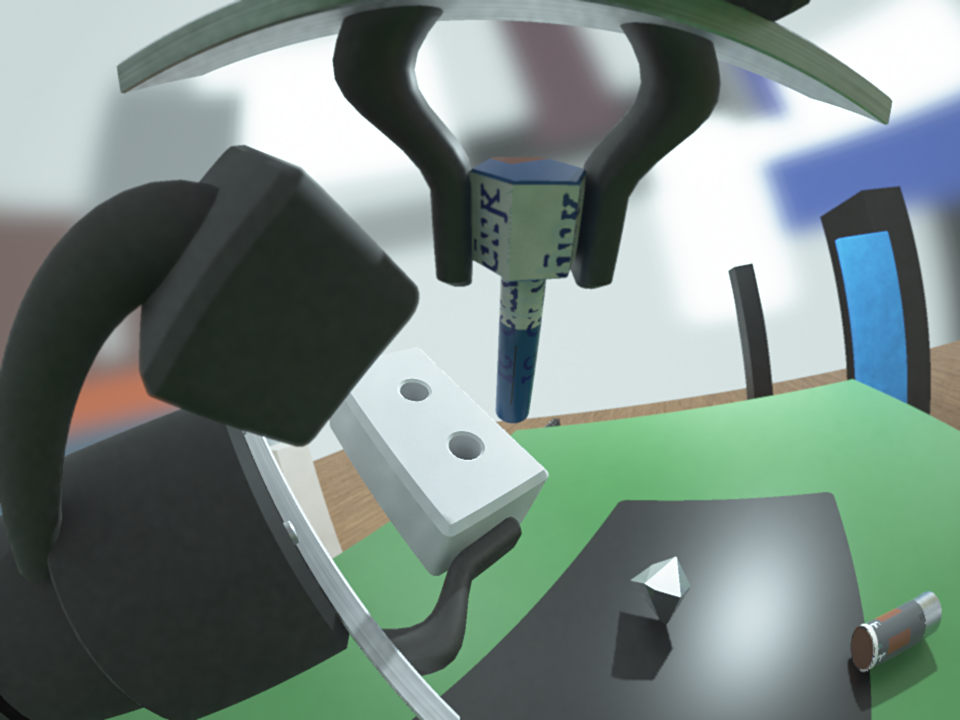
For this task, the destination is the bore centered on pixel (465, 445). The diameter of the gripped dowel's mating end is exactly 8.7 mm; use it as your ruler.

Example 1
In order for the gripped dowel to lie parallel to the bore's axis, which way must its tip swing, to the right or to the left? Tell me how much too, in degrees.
10 deg left

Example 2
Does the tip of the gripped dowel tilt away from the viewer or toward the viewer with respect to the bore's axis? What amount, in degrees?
12 deg away

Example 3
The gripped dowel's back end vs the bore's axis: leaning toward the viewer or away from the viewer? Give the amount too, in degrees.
12 deg toward

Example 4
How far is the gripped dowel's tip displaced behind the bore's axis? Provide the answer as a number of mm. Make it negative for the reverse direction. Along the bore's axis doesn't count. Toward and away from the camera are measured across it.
4.1

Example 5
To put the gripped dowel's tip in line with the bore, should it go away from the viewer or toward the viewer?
toward

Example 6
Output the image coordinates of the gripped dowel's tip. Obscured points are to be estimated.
[512, 411]

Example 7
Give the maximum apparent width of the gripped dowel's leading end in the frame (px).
29

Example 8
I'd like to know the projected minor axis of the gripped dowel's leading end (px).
22

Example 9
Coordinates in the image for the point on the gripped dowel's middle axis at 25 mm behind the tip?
[519, 335]

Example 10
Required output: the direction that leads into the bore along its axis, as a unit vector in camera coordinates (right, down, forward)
[-0.22, 0.81, 0.54]

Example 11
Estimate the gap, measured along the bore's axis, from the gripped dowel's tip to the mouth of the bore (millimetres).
12.9

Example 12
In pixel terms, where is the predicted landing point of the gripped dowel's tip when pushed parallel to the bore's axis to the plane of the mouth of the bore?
[499, 445]
